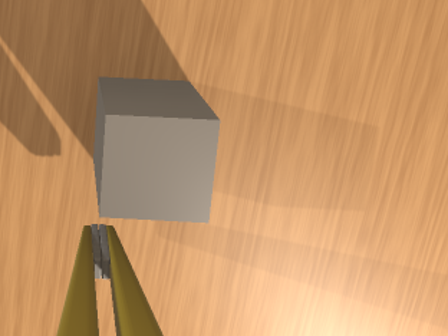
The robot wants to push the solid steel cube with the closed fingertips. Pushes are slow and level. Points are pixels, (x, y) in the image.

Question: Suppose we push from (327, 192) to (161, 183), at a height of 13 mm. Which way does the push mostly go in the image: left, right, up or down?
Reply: left

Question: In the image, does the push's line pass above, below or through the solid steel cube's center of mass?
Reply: Below it

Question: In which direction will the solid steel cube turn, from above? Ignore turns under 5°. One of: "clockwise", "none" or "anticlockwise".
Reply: clockwise
